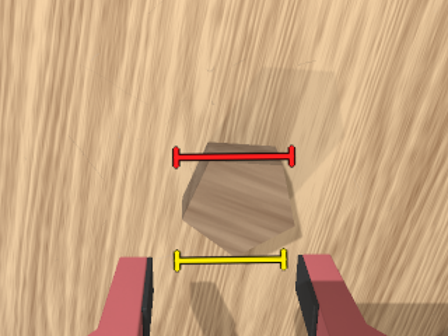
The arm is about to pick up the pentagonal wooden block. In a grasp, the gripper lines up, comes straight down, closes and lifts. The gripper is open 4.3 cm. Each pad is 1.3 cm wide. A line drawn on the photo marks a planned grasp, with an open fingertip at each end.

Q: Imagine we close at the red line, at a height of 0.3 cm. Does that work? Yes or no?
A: Yes
